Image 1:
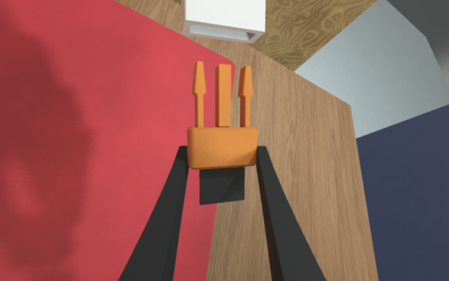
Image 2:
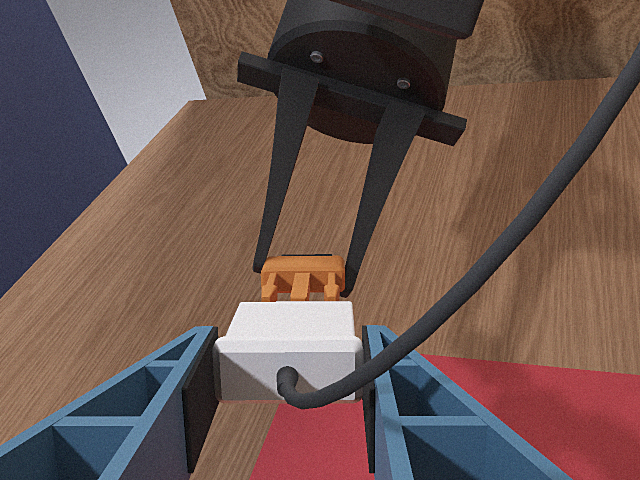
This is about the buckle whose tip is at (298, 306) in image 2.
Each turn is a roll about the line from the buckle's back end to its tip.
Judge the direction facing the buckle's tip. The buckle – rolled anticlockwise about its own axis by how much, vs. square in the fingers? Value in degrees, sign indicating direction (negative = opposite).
17
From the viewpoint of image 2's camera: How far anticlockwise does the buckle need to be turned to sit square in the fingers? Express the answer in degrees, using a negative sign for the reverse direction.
-17
